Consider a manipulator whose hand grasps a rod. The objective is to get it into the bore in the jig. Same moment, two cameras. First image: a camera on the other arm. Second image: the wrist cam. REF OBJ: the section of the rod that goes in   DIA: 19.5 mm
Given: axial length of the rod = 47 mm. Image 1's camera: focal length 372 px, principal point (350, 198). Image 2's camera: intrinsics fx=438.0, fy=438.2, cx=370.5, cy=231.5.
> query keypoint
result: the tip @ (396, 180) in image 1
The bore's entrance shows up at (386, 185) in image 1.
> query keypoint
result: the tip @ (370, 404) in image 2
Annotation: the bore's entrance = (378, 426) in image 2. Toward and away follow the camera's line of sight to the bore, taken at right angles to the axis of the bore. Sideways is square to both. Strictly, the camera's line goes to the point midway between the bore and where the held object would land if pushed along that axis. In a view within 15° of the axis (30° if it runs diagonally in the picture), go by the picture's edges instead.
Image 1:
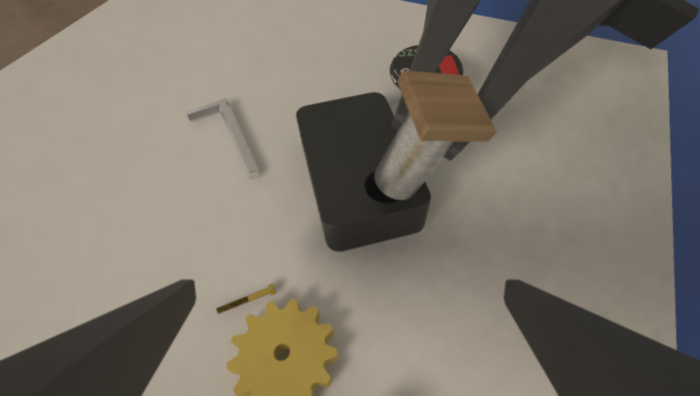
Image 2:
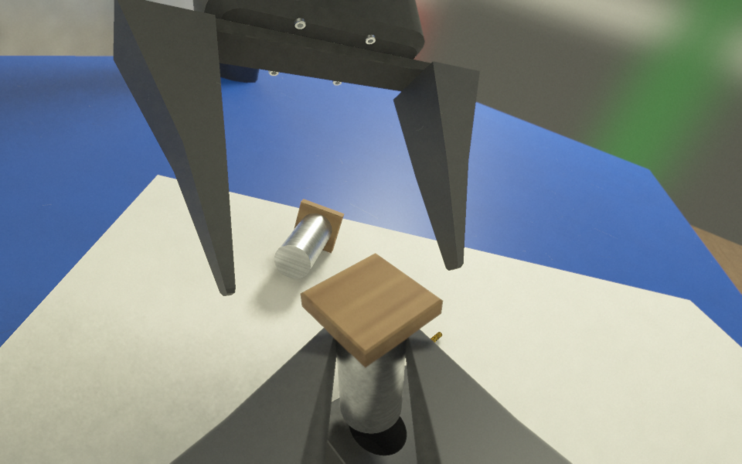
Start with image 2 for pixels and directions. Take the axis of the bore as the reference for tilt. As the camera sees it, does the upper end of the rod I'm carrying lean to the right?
No
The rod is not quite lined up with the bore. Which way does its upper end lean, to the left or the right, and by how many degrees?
To the left, 13°
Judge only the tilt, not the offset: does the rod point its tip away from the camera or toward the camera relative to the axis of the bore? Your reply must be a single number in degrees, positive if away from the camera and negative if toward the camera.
12
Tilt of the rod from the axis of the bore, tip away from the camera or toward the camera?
away
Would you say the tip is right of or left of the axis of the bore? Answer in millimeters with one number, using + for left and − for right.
5.0
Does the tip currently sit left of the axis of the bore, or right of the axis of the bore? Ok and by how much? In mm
left, 5.0 mm
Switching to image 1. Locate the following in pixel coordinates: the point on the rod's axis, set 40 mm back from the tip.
(440, 114)
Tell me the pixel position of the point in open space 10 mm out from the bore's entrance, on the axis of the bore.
(387, 171)
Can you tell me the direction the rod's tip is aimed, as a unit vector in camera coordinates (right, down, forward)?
[-0.27, 0.52, 0.81]
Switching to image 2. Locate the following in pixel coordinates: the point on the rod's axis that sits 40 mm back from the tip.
(370, 314)
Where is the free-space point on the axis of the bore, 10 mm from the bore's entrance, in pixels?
(387, 406)
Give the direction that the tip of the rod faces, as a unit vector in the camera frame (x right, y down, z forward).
[0.00, 0.82, 0.58]
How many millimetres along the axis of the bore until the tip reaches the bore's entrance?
8.1 mm
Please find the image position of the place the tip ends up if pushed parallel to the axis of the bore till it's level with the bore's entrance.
(363, 420)
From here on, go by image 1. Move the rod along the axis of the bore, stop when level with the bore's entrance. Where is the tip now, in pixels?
(395, 191)
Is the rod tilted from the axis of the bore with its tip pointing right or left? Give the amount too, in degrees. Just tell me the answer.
left, 18°
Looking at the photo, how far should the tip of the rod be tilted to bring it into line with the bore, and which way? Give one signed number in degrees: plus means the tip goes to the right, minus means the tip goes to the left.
18°
